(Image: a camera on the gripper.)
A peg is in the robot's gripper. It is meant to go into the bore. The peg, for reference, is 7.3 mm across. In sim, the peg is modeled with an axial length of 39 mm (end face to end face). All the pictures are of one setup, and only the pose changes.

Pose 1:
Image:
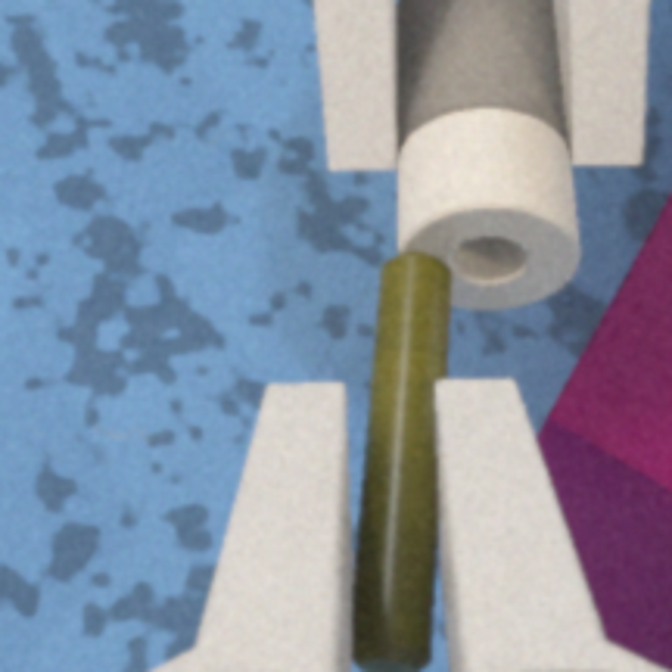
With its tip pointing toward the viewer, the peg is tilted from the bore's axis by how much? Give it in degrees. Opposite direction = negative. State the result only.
5
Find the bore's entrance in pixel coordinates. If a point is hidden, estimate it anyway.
[488, 261]

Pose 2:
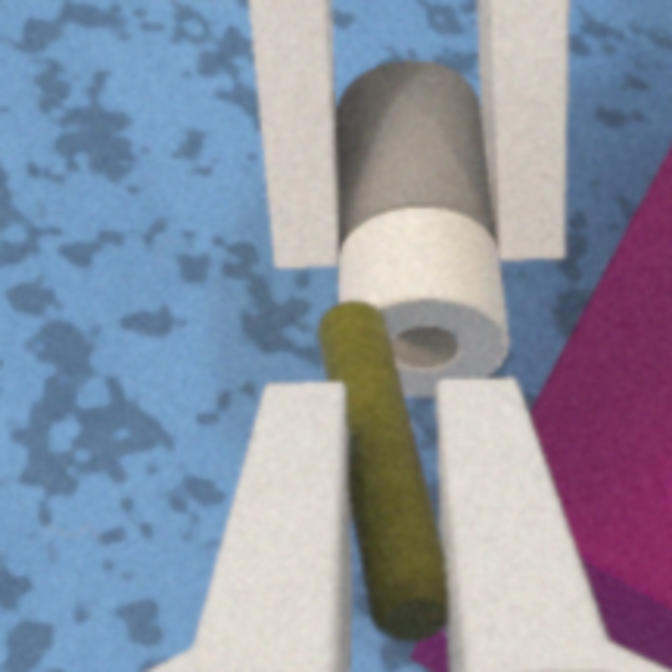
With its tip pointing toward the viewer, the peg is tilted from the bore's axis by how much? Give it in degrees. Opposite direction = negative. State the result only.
-14
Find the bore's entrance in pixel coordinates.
[424, 349]
